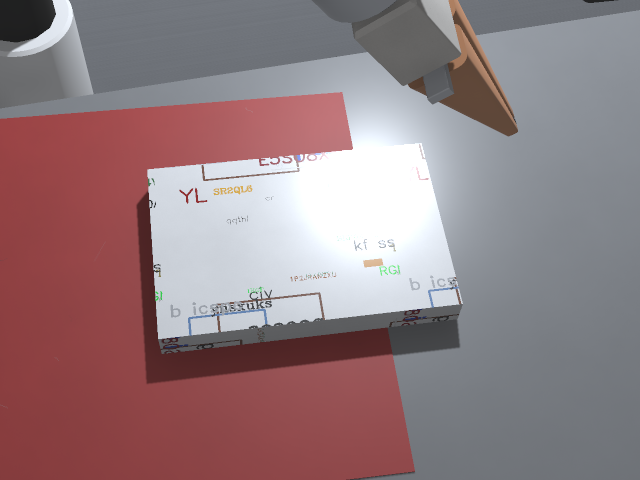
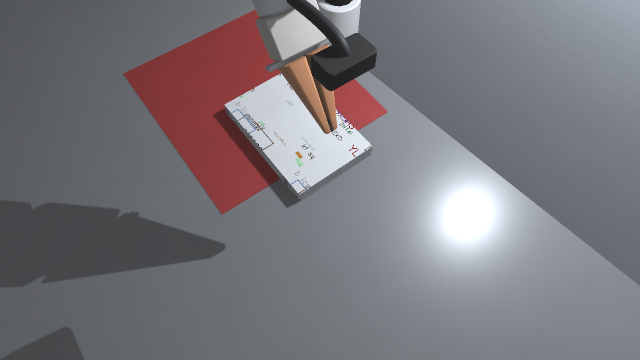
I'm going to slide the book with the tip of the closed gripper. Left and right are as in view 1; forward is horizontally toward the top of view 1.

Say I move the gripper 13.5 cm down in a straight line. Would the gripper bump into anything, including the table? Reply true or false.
false
